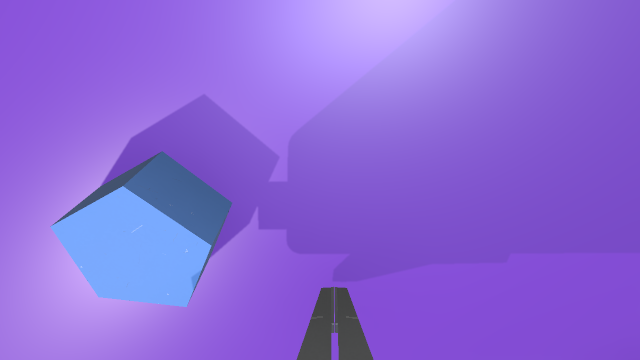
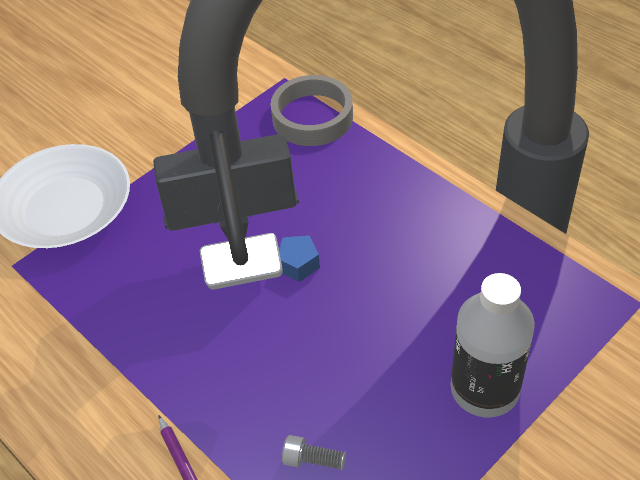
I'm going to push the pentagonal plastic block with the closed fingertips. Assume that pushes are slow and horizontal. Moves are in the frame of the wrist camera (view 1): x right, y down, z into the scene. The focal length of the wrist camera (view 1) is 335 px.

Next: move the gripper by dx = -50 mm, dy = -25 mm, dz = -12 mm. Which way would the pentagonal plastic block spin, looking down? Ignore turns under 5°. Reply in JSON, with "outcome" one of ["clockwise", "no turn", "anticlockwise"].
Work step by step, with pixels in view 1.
The push goes from (334, 291) to (182, 226).
In view 1, it goes mostly left.
The center of mass is at (153, 232). Projected to the push's height, it's at (162, 220).
The push's line passes through the center of mass.
Pushing left, through the center of mass, slides it with almost no turn.
Answer: {"outcome": "no turn"}
